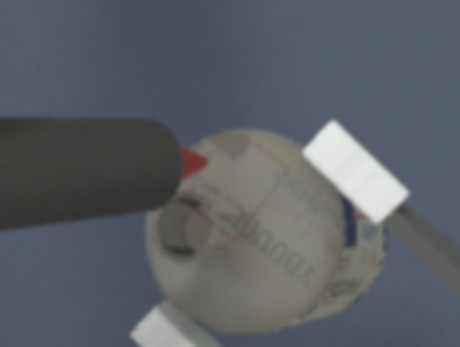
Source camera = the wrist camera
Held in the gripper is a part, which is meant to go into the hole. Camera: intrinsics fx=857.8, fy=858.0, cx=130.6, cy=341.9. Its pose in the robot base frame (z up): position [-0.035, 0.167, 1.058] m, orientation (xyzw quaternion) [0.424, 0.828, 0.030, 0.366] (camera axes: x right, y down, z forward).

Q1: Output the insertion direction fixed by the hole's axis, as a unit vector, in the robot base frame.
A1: [0.37, 0.00, -0.93]
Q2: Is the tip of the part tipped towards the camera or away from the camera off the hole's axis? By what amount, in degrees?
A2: Towards, 11 deg
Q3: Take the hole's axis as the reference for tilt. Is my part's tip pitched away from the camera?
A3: No.
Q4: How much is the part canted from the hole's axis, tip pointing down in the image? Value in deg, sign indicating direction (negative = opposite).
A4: -10
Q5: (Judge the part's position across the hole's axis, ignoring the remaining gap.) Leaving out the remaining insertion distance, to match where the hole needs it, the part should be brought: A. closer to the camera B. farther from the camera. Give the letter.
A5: B
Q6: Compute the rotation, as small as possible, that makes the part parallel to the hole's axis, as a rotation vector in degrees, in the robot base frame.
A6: [-6, -14, -2]
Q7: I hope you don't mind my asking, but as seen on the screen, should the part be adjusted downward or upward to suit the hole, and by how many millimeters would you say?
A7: Downward, 14 mm
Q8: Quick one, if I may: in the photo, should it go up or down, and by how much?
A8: Down, 14 mm
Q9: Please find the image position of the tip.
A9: [203, 162]
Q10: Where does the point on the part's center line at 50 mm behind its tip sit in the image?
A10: [30, 172]
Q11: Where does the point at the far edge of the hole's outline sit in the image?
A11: [157, 219]
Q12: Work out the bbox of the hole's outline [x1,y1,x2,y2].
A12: [156, 196, 211, 255]
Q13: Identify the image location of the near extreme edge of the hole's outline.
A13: [210, 233]
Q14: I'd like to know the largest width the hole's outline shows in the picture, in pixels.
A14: 59 px
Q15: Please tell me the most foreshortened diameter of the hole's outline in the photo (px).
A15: 54 px
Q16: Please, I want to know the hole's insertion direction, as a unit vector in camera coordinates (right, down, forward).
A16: [0.40, -0.08, 0.91]
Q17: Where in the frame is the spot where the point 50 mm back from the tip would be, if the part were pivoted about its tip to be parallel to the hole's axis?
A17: [92, 123]
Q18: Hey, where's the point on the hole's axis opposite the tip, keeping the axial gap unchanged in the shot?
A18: [165, 224]
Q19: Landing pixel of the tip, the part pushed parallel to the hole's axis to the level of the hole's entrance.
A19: [219, 167]
